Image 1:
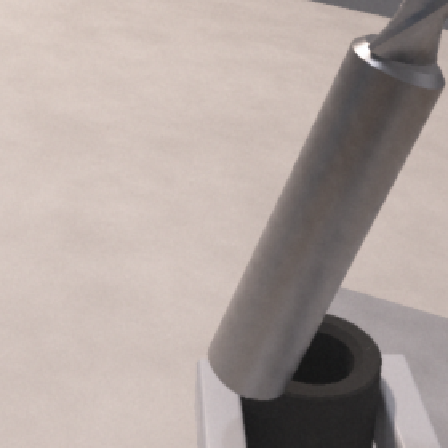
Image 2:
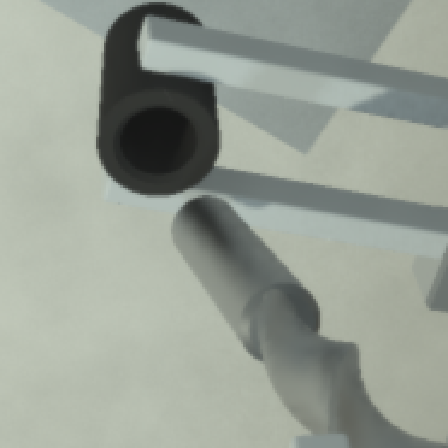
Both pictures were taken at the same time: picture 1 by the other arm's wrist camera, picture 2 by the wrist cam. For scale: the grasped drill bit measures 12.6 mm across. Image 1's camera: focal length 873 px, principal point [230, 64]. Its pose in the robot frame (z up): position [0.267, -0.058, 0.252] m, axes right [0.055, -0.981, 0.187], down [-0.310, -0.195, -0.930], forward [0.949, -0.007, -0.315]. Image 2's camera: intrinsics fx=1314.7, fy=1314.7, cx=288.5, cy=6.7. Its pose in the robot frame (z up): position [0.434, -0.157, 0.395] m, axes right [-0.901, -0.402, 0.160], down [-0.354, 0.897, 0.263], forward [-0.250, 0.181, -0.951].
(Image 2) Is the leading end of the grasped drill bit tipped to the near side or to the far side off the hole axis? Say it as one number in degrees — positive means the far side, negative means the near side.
16
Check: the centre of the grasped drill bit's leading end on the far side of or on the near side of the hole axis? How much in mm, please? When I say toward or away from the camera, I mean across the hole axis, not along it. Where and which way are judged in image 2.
far side, 15.0 mm
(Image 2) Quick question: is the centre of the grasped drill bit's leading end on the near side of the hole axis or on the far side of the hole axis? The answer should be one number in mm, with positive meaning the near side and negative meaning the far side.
-15.0
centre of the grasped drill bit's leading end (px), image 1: [245, 371]
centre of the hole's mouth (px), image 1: [310, 350]
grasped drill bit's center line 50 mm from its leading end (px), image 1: [391, 76]
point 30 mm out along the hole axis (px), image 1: [324, 180]
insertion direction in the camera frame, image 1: [-0.04, 0.95, 0.31]
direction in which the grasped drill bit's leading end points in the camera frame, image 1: [-0.36, 0.86, 0.36]
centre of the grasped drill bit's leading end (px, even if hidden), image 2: [203, 226]
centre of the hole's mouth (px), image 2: [158, 144]
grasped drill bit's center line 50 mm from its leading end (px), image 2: [276, 319]
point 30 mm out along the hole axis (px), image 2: [160, 234]
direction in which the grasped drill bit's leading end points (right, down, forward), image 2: [-0.28, -0.12, 0.95]
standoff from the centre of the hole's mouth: 5.2 mm
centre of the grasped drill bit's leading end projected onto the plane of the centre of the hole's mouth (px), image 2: [202, 211]
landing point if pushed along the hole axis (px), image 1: [243, 401]
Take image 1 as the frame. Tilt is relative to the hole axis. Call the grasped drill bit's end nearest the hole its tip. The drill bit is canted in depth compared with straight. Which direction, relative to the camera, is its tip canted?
Away from the camera
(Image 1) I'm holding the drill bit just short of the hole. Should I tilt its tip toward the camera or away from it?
Toward the camera.
